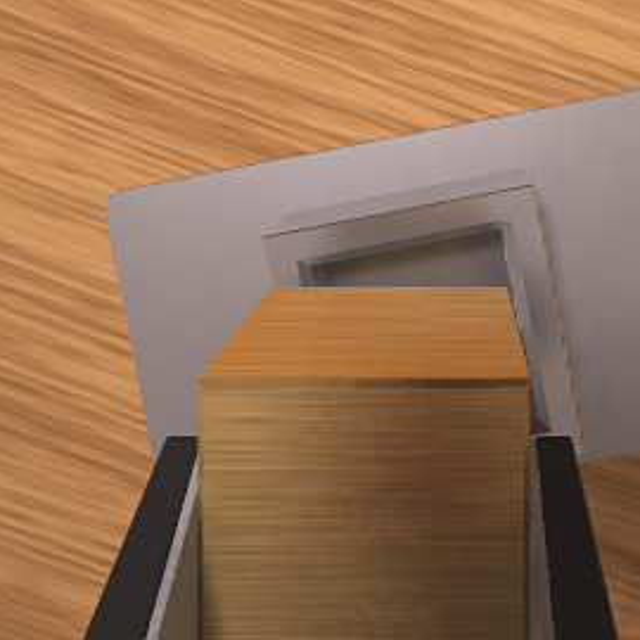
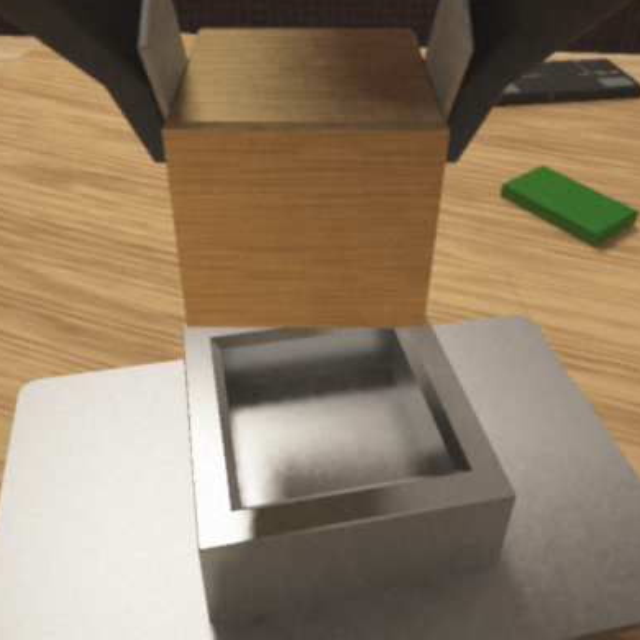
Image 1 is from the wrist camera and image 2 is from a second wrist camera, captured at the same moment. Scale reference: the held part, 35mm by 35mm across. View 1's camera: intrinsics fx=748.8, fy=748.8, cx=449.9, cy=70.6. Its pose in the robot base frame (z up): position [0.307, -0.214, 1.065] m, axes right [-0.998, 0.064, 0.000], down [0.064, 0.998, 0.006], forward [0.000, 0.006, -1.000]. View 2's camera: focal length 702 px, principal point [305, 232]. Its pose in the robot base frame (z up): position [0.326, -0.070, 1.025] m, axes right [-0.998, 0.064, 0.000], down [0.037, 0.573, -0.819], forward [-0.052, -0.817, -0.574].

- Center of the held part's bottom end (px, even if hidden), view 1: [389, 402]
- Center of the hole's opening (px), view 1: [424, 346]
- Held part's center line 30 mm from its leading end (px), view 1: [367, 525]
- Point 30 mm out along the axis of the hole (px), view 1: [417, 420]
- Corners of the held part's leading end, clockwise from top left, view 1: [277, 290], [501, 290], [500, 513], [277, 513]
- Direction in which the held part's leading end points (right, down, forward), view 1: [0.00, -0.01, 1.00]
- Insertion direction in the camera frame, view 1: [0.00, -0.01, 1.00]
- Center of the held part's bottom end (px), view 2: [305, 259]
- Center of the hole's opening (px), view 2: [327, 397]
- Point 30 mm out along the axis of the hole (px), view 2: [330, 273]
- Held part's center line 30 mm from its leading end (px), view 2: [305, 94]
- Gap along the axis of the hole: 0.0306 m
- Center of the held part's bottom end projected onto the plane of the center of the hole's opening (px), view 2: [305, 385]
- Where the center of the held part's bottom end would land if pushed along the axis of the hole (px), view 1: [402, 330]

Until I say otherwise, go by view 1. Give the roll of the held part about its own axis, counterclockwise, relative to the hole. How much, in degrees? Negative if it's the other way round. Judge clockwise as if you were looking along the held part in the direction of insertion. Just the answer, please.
-11

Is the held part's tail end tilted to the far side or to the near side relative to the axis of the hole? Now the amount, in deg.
0°

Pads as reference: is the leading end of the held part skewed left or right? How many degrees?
0°

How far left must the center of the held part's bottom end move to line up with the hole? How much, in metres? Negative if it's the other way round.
-0.0046

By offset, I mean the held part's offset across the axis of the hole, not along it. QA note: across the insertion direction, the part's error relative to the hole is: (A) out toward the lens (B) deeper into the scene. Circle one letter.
A
